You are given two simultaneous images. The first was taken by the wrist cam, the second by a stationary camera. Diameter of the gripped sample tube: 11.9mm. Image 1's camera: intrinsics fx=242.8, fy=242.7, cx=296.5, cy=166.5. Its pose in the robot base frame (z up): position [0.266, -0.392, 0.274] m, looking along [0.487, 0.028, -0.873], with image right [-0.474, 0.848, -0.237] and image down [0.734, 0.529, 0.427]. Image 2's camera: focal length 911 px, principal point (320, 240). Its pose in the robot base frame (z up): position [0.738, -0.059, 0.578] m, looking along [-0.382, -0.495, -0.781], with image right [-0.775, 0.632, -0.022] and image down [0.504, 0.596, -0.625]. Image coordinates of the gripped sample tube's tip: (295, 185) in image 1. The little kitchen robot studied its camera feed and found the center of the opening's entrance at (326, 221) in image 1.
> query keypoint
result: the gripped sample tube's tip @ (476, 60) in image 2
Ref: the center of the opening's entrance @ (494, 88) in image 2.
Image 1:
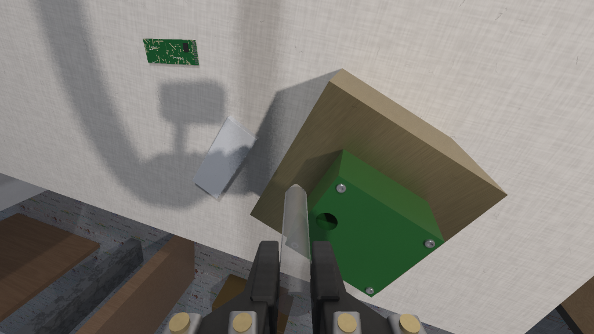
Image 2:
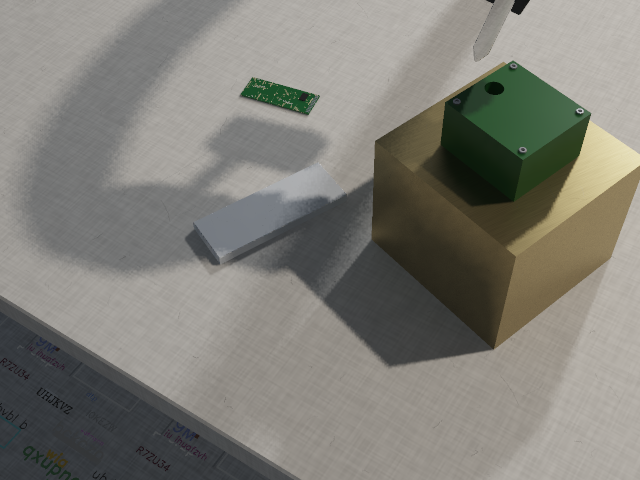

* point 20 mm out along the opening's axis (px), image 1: (321, 244)
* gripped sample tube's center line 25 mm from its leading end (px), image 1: (295, 211)
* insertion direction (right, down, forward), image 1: [0.24, -0.43, 0.87]
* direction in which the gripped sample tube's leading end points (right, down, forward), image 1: [0.00, -0.43, 0.90]
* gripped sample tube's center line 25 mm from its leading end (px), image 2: (488, 34)
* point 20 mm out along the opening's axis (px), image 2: (498, 65)
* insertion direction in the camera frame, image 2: [0.02, 0.62, 0.78]
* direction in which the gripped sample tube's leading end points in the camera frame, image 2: [-0.20, 0.55, 0.81]
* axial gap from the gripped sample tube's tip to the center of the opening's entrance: 0.5 mm
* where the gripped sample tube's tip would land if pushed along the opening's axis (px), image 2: (475, 61)
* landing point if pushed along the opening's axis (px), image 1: (296, 185)
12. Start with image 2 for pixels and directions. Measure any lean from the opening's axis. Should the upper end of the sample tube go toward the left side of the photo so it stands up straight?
Yes
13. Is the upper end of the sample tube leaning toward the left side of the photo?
No
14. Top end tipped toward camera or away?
toward
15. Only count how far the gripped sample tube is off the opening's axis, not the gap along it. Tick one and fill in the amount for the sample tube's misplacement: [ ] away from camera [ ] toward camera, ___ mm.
Away from camera, 26.0 mm
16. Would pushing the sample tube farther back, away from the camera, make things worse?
Yes
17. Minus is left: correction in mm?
15.3 mm
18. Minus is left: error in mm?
-15.3 mm
